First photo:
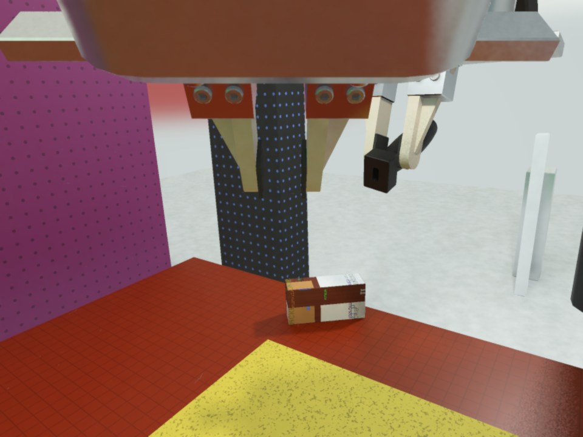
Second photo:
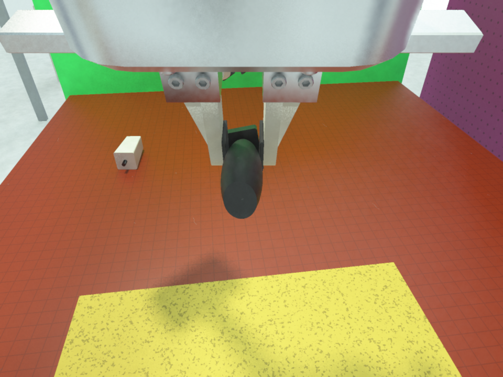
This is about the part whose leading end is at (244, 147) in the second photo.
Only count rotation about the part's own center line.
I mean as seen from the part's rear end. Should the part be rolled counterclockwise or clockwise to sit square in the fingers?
Clockwise

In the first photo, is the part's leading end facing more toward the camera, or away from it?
Toward
